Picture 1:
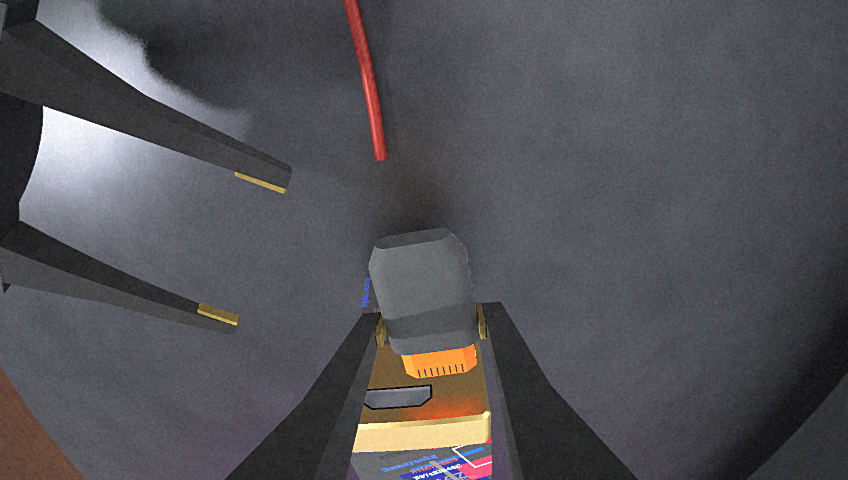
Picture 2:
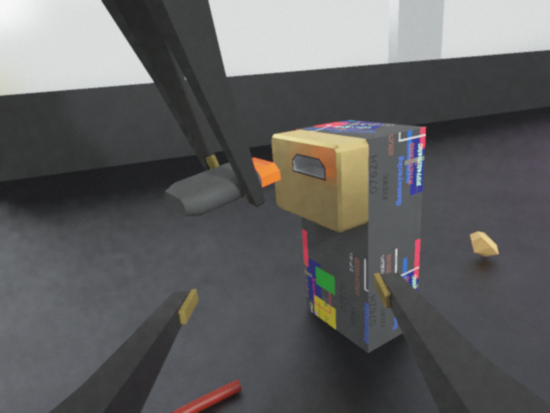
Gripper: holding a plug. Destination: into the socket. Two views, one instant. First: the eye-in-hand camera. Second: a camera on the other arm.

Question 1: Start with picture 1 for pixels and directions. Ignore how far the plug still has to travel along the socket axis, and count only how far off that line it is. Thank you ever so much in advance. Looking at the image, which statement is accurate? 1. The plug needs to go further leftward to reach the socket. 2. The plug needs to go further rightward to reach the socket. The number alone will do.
1

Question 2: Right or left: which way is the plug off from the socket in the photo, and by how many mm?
Right, 16.8 mm

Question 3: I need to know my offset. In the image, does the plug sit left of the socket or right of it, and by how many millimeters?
Right of it, 16.8 mm

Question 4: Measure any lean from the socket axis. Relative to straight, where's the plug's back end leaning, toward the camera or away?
It's leaning away from the camera.

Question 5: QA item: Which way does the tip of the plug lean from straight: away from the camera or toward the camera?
The tip leans 8° toward the camera.

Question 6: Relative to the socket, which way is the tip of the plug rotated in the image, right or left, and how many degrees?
Right, 3 degrees

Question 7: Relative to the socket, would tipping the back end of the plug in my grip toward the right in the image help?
Yes

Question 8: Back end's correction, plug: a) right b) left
a
